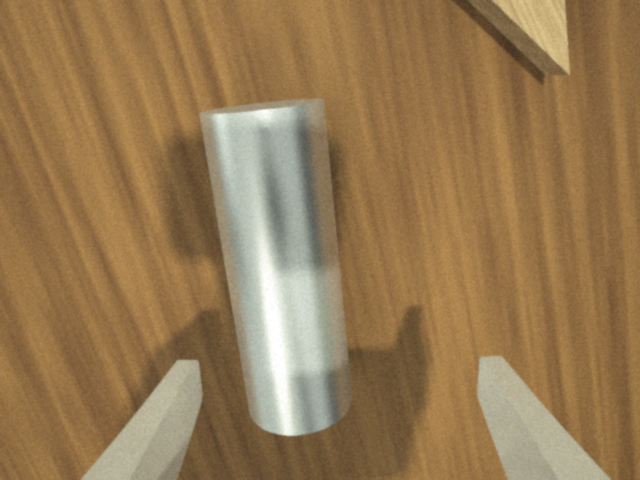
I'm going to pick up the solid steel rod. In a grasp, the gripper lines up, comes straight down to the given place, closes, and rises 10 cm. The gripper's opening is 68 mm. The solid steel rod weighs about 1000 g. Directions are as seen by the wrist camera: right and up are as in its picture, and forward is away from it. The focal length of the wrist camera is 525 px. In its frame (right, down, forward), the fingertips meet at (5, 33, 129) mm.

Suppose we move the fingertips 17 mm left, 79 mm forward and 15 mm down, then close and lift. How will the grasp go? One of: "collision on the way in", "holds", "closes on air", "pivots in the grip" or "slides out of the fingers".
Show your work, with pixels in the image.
Open fingertips: (203, 363) and (375, 361)
Their height above the table: 10 mm
Way in: clear.
The fingers overlap it by 29 mm from their tips.
Width at the pads: 39 mm
Once gripped, the pads press on it head-on.
Weight: about 1000 g
Center of mass: (283, 267), 44 mm horizontally from the middle of where it's gripped
That's more twist than the pads can resist.
Answer: pivots in the grip

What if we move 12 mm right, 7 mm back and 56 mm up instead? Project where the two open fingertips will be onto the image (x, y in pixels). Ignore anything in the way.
(243, 147) and (538, 140)

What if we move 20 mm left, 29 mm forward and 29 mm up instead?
(155, 258) and (381, 254)

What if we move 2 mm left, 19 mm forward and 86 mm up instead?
(210, 55) and (452, 48)
